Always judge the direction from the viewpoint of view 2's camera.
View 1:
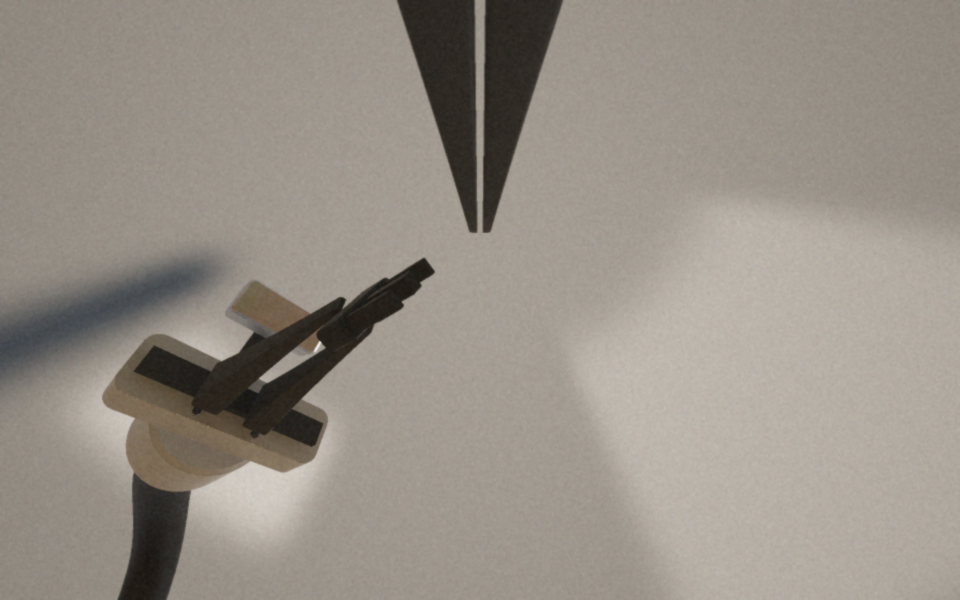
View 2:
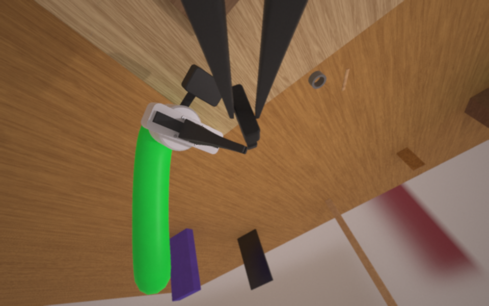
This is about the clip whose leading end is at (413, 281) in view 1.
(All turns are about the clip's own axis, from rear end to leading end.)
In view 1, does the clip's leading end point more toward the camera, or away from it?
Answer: Toward
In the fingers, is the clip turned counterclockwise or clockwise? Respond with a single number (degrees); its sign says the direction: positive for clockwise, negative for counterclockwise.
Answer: -20
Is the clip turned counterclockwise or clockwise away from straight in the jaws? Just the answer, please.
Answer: Counterclockwise
